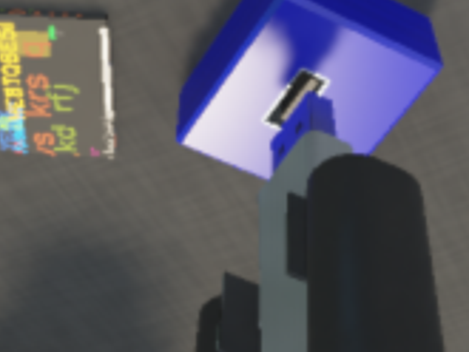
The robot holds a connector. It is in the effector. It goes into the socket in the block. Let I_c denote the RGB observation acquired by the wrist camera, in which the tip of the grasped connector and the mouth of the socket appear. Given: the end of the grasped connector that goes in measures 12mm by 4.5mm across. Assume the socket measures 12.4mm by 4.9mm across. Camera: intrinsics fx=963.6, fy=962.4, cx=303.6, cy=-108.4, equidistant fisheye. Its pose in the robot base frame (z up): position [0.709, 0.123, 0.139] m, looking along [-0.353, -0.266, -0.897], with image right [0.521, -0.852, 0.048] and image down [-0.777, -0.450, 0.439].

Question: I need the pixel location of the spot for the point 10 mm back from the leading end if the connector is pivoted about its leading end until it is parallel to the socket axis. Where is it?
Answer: (304, 163)
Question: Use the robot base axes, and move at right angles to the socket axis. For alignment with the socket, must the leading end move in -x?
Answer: yes
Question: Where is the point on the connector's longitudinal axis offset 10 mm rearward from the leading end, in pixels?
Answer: (304, 162)
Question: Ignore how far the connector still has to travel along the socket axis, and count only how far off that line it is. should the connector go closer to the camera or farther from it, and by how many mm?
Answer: farther from the camera, 2 mm
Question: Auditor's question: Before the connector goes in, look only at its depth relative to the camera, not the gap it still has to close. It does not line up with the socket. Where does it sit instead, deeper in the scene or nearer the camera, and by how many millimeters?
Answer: Nearer the camera, 2 mm
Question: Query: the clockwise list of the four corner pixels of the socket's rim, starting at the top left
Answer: (302, 69), (327, 81), (288, 131), (263, 120)
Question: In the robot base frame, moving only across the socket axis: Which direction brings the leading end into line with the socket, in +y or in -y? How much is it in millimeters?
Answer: -y, 1 mm
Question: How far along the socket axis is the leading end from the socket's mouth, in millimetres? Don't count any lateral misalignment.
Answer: 8 mm
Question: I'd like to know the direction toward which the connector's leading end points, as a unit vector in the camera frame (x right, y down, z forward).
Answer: [-0.05, -0.43, 0.90]
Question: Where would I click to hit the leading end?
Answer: (300, 120)
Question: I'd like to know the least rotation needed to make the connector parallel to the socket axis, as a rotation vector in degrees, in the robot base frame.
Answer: [0, 0, 0]
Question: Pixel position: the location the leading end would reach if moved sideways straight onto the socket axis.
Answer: (297, 130)
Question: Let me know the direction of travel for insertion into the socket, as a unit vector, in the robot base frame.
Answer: [0.00, 0.00, -1.00]
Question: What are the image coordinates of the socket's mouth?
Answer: (295, 101)
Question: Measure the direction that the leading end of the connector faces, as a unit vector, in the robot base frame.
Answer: [-0.01, 0.00, -1.00]
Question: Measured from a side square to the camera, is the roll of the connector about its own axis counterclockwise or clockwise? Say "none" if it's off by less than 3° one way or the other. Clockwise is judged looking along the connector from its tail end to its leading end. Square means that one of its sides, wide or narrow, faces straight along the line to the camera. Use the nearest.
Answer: clockwise
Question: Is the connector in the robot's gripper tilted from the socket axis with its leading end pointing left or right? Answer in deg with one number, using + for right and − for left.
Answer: 0
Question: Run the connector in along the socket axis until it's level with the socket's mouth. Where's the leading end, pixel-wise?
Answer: (298, 91)
